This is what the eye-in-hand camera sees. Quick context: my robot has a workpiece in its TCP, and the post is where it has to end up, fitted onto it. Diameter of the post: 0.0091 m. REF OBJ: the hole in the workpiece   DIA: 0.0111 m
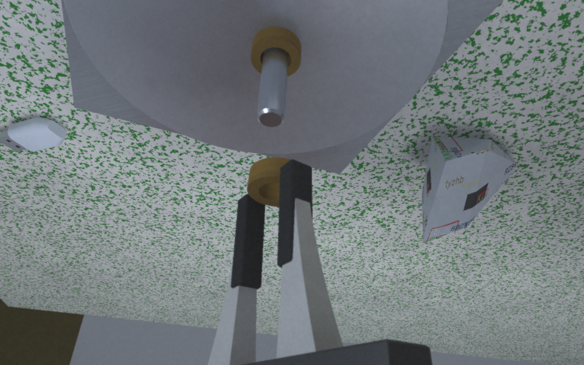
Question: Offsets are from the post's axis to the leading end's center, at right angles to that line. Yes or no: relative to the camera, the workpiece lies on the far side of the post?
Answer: Yes
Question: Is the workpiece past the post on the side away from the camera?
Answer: Yes
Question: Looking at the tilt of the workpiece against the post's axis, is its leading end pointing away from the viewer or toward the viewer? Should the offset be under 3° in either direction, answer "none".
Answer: none
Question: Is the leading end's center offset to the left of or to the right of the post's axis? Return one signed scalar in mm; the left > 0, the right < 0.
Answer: -3.9
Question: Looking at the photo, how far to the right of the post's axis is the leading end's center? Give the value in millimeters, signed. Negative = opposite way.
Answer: 3.9
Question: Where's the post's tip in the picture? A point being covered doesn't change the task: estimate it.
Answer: [270, 119]
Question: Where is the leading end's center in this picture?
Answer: [279, 173]
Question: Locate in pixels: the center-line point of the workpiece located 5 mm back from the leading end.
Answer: [277, 187]
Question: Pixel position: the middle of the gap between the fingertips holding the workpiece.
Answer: [272, 184]
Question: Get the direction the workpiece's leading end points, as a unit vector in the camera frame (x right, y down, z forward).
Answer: [0.07, -0.85, 0.51]
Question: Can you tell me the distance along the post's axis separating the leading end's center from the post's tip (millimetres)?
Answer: 18.4
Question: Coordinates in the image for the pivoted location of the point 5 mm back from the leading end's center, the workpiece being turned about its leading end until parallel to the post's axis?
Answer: [278, 187]
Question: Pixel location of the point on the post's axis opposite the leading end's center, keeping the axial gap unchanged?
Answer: [266, 167]
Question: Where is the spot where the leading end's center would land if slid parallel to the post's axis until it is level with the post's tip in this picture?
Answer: [282, 126]
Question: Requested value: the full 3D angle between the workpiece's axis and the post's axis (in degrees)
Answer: 2
